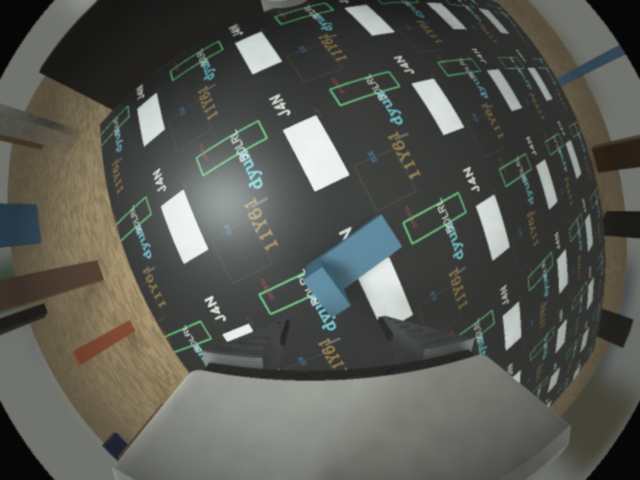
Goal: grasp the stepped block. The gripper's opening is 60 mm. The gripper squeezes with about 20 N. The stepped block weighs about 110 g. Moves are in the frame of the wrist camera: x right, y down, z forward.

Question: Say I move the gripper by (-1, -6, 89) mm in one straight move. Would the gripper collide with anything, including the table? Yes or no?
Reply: No

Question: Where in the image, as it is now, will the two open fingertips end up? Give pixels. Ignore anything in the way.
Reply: (300, 287) and (356, 285)

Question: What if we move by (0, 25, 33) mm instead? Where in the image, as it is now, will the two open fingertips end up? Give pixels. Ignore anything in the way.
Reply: (296, 335) and (366, 333)

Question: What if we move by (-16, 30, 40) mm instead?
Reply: (279, 336) and (346, 336)
